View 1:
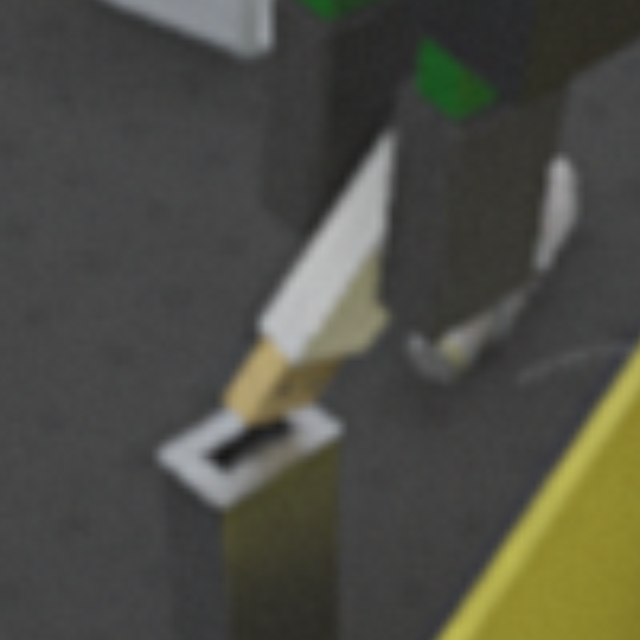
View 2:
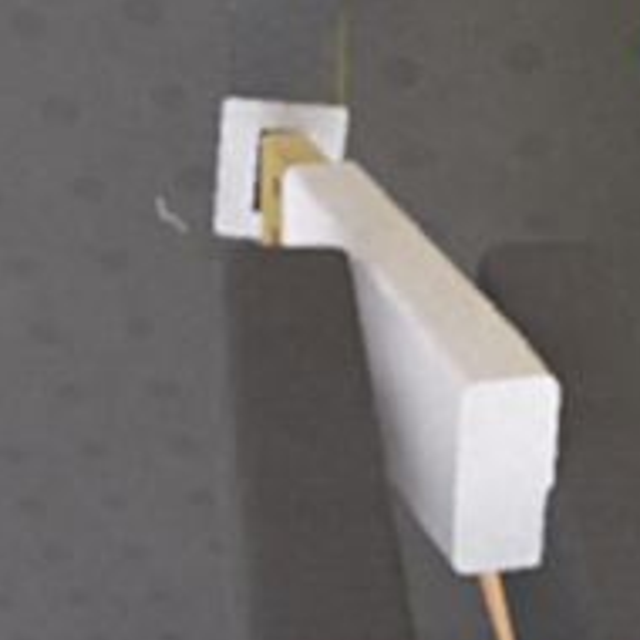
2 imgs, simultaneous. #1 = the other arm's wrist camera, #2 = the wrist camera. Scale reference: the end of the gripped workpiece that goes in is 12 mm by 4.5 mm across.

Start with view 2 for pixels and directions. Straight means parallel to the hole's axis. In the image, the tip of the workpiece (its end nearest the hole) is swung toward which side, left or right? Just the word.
left
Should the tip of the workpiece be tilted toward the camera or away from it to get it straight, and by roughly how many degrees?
Toward the camera, 25°
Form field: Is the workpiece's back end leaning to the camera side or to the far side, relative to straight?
The back end leans 25° to the camera side.
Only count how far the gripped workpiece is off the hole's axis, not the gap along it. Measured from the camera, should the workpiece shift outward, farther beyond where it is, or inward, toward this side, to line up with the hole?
Outward
